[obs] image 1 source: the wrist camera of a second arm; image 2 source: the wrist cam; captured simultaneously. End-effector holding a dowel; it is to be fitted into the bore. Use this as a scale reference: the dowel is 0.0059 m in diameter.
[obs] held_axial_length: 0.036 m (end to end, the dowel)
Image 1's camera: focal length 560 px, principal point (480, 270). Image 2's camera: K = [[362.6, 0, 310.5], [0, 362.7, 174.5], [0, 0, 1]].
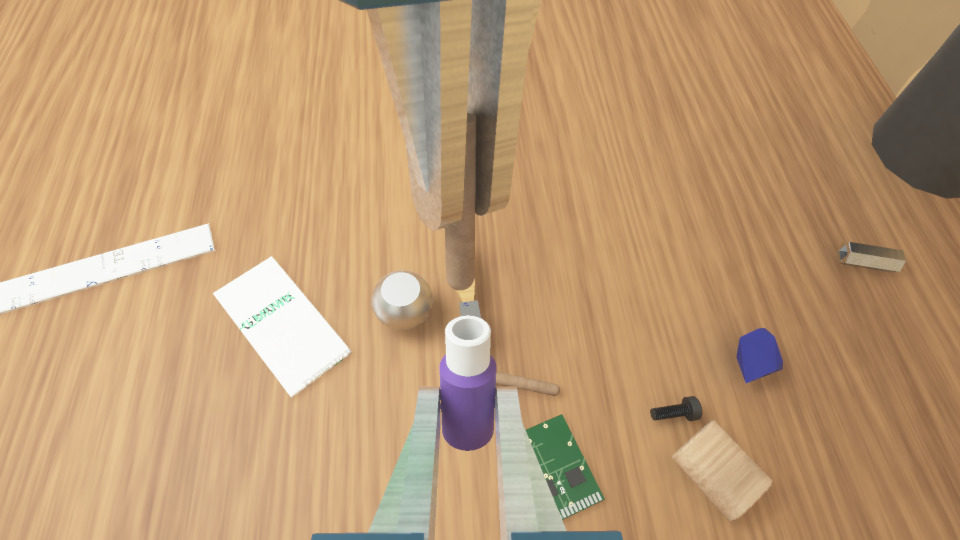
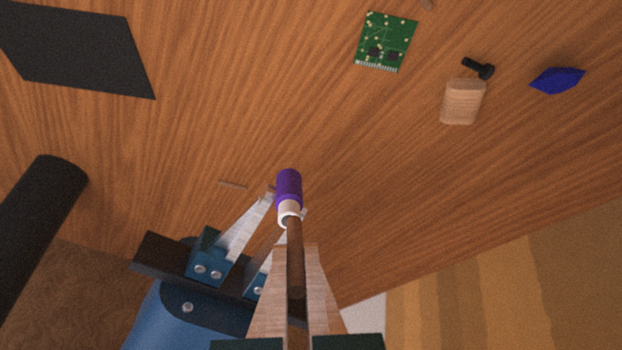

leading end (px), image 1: (460, 287)
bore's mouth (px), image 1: (468, 329)
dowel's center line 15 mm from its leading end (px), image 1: (459, 224)
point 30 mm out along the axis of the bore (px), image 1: (468, 199)
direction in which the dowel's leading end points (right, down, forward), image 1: [-0.01, 0.82, 0.57]
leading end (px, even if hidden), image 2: (293, 218)
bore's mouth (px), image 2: (289, 221)
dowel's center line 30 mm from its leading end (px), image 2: (296, 277)
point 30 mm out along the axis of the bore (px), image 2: (289, 278)
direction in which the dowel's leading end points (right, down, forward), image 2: [-0.06, -0.52, 0.85]
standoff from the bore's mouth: 5.8 mm
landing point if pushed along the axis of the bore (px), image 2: (293, 208)
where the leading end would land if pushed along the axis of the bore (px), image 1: (460, 309)

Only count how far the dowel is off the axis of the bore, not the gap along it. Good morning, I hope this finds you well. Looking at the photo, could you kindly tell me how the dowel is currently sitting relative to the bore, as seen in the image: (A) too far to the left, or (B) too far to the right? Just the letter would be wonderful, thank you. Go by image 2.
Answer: B

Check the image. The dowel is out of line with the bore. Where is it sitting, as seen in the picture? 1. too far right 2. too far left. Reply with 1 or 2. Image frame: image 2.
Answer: 1

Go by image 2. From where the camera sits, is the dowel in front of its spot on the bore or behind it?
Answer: in front

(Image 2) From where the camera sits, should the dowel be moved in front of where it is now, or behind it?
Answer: behind

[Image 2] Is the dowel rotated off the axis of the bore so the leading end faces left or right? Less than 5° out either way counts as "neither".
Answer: neither

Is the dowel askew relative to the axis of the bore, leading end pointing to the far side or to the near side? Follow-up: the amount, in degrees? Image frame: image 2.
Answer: far side, 1°
